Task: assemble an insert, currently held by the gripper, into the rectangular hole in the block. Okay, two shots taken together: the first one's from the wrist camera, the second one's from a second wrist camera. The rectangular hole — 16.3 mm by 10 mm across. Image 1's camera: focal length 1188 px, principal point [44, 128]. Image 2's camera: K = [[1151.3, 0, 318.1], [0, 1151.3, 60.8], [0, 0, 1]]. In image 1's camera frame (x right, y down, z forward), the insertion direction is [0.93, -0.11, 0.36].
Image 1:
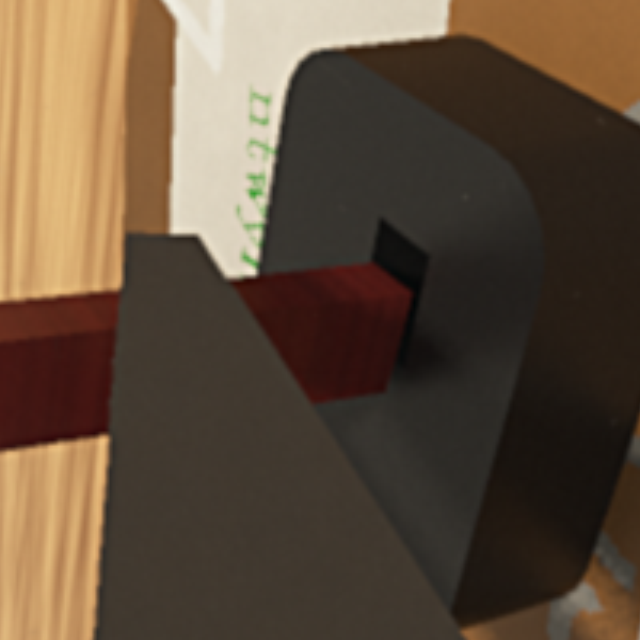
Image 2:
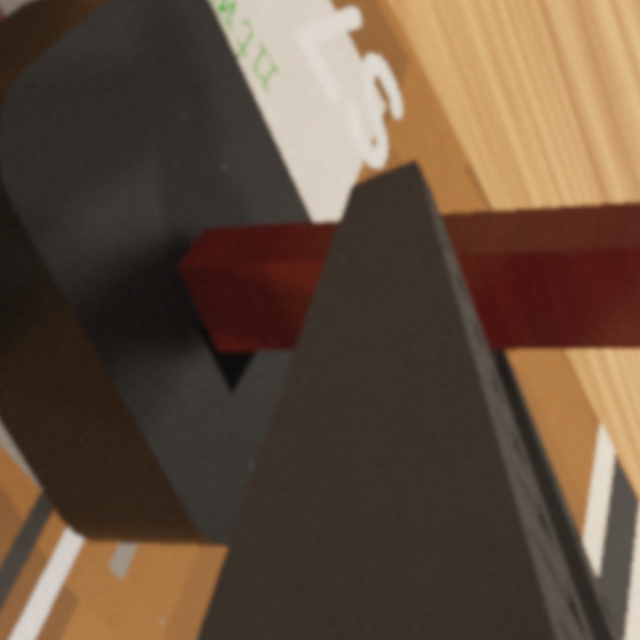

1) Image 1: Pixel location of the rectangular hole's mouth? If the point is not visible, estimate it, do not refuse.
[392, 291]
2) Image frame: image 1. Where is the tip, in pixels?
[379, 327]
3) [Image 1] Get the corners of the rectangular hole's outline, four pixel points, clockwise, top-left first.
[379, 215], [430, 255], [404, 368], [357, 323]
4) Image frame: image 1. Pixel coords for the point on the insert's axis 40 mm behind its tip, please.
[92, 364]
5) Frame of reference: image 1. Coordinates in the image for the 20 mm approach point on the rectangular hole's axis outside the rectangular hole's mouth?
[253, 318]
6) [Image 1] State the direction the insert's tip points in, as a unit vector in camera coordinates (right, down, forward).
[0.92, -0.04, 0.38]
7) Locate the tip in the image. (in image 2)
[211, 289]
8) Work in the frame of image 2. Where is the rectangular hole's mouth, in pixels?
[222, 322]
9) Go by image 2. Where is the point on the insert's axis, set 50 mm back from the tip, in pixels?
[581, 277]
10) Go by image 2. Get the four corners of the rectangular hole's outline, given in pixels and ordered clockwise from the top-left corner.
[214, 251], [261, 344], [231, 394], [180, 297]
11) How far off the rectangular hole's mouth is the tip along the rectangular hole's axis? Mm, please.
0.7 mm
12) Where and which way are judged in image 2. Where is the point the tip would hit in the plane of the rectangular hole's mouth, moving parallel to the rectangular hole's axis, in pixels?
[207, 289]
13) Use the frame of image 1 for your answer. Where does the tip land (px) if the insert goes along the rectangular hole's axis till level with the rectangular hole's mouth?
[383, 326]
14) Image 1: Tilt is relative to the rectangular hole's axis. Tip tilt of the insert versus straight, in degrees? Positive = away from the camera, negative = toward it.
+2°
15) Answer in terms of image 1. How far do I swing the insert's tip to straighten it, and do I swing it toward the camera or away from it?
2°, toward the camera
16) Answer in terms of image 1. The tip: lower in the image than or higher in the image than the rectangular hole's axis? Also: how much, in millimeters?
lower, 4.0 mm
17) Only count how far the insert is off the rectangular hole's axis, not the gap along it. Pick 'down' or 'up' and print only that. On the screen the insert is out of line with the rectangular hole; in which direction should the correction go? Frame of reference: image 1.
up
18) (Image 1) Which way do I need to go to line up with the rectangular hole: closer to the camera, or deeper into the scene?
Closer to the camera.
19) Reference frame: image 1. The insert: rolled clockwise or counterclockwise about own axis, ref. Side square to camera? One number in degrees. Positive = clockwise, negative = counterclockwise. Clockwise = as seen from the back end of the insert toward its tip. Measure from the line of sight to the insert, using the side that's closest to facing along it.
+36
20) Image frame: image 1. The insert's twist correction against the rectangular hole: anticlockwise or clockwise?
The twist correction is clockwise.
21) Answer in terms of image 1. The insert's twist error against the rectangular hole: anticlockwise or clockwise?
The twist error is anticlockwise.
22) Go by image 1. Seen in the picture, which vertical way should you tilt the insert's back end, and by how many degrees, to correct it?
Down, 4°
